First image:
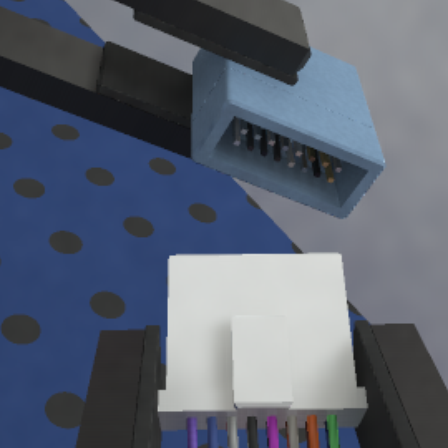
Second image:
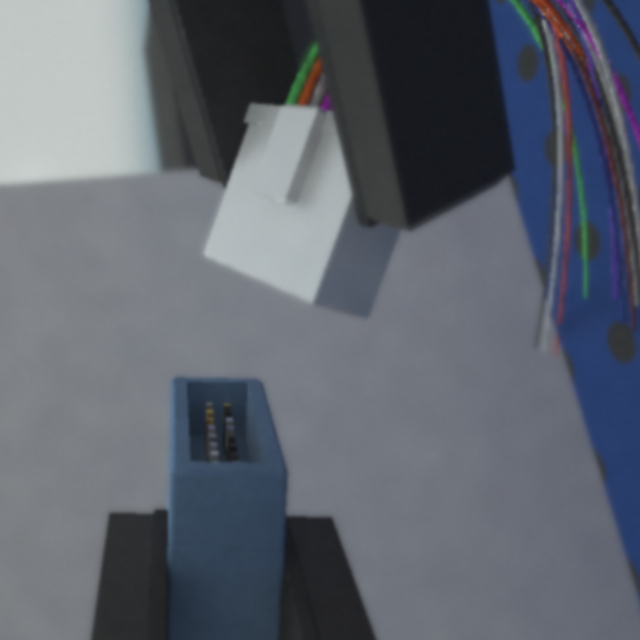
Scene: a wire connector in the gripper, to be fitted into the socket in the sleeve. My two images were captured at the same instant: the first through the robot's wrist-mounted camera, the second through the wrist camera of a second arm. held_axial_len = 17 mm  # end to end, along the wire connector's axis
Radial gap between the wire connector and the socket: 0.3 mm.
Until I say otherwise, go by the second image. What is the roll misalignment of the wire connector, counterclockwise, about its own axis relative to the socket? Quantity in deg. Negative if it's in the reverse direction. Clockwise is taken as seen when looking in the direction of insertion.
27

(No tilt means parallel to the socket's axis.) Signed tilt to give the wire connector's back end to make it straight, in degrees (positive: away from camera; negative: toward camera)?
-12°

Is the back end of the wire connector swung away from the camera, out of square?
Yes

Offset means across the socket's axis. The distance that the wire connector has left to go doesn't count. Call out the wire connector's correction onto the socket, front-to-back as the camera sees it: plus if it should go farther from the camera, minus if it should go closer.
+3.2 mm

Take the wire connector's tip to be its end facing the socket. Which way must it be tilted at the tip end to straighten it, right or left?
right

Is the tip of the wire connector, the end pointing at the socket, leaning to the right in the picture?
No
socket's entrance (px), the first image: (289, 163)
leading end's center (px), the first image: (253, 265)
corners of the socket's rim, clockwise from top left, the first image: (234, 115), (368, 170), (340, 208), (208, 156)
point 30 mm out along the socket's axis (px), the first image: (318, 358)
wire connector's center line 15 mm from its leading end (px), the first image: (260, 404)
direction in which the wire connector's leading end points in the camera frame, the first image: [-0.02, -0.78, 0.62]
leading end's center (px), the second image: (277, 286)
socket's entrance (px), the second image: (222, 417)
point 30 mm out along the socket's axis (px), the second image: (232, 126)
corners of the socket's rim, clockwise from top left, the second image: (186, 381), (247, 382), (266, 463), (190, 461)
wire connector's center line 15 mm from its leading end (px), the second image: (331, 137)
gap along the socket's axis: 15.2 mm
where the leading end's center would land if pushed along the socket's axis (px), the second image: (270, 434)
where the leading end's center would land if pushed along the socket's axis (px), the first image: (247, 179)
